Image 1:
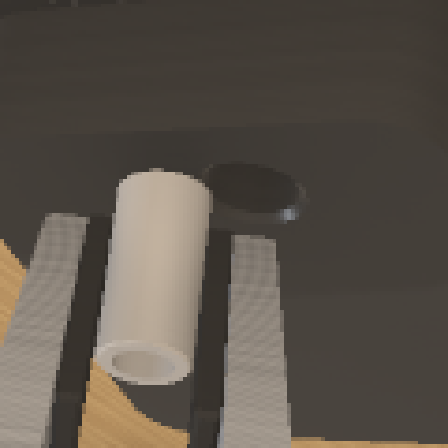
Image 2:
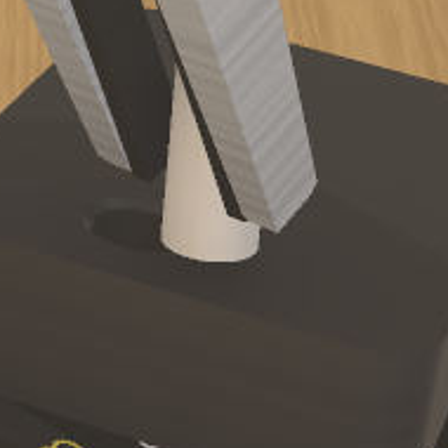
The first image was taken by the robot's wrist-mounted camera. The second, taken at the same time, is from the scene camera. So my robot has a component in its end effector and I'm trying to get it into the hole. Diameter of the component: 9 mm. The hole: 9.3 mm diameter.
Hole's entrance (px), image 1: [250, 194]
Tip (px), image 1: [164, 195]
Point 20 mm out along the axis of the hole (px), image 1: [212, 380]
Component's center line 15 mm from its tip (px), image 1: [146, 335]
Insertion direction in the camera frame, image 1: [0.23, -0.89, 0.40]
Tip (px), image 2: [209, 241]
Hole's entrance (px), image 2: [139, 224]
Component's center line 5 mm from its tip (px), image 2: [214, 190]
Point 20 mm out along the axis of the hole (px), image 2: [171, 27]
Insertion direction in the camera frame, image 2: [-0.13, 0.96, 0.23]
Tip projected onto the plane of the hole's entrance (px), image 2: [206, 258]
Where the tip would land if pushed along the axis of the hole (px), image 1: [167, 180]
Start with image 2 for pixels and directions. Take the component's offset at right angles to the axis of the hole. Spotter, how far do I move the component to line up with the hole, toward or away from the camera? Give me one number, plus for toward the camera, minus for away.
-4 mm
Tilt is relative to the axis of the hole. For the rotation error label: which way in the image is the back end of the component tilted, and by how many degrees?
Left, 4°
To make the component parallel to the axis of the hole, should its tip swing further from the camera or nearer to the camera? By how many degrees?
Further, 3°
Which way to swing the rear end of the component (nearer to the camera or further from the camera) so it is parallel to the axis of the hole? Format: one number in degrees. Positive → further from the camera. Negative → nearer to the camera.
-3
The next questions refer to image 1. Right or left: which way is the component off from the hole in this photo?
It's off to the left.
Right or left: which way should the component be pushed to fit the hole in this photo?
It should be pushed to the right.
